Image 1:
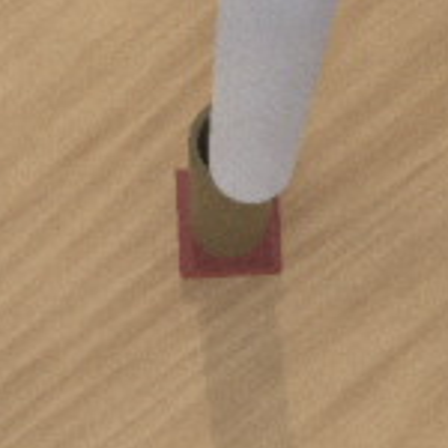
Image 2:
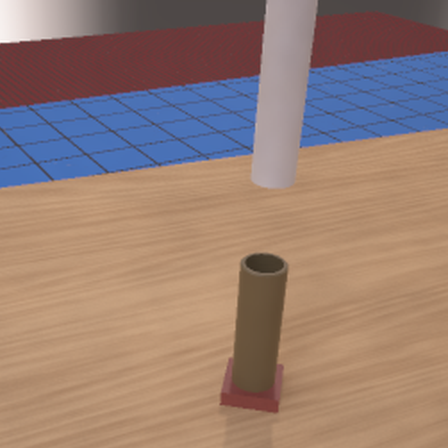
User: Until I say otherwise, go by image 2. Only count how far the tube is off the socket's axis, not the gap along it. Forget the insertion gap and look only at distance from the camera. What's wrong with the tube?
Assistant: Too close to the camera.
